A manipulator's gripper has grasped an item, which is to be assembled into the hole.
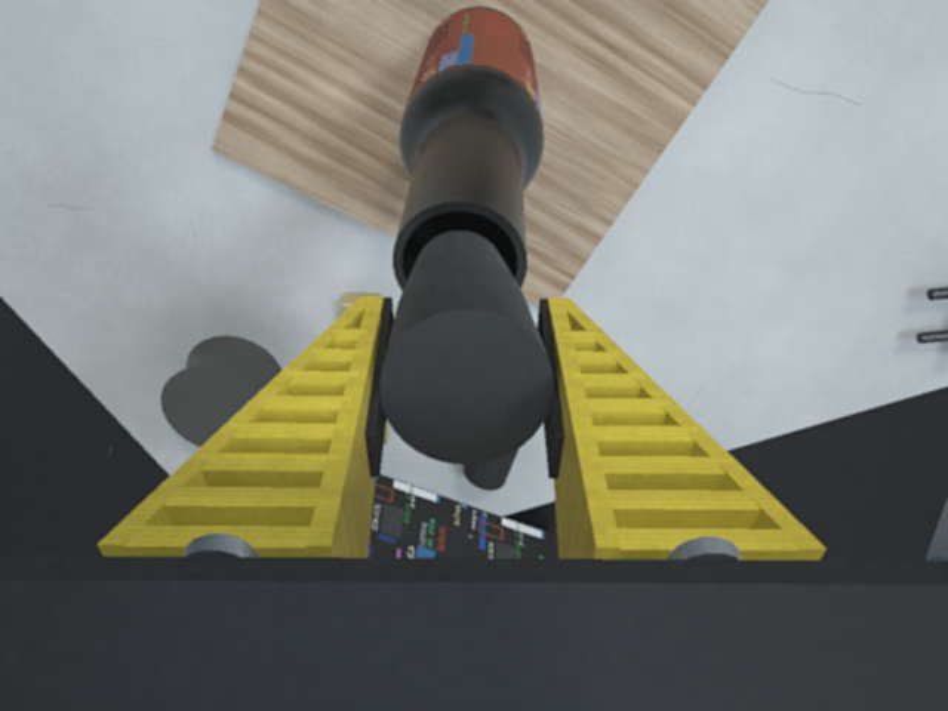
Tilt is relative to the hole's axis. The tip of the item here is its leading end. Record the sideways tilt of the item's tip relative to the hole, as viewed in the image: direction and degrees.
Left, 2.8°
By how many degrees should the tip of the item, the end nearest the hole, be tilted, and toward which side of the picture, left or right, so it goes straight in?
2.8° to the right
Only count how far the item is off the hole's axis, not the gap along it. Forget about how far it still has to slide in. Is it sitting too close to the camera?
No
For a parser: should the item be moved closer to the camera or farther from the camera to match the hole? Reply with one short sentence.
It should be moved closer to the camera.
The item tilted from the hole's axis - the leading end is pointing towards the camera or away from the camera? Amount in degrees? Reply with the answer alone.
11.5 degrees away
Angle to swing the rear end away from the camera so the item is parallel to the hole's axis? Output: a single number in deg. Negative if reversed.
11.5
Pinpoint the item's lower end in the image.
(459, 274)
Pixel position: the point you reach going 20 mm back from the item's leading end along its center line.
(462, 317)
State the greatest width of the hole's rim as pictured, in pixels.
116
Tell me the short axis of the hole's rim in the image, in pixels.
102
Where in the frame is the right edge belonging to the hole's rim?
(517, 270)
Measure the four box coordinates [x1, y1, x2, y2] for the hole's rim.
[401, 211, 517, 313]
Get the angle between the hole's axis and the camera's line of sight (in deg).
28.4
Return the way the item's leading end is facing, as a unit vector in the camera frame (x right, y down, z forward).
[-0.04, -0.41, 0.91]
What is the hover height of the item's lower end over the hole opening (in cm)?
0.16
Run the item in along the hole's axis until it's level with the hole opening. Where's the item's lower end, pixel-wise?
(459, 269)
